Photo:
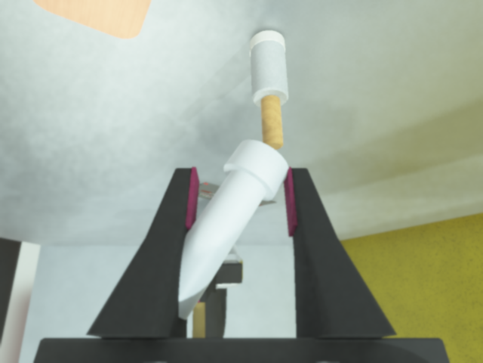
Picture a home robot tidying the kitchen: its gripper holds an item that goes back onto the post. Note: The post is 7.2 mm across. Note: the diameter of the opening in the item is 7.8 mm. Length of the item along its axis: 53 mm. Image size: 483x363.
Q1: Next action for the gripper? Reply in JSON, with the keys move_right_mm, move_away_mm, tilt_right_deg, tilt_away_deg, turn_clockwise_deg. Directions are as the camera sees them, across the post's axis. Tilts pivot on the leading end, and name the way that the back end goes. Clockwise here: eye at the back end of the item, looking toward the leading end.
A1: {"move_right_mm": 3.2, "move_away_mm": 2.7, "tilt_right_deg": 32, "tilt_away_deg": 11, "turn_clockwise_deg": 0}
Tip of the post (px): [272, 146]
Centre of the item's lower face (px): [264, 158]
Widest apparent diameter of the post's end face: 17 px
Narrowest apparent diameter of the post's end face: 7 px
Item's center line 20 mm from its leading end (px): [232, 206]
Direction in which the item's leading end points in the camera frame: [0.53, -0.78, 0.35]
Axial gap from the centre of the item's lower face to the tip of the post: 5 mm
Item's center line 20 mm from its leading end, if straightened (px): [267, 217]
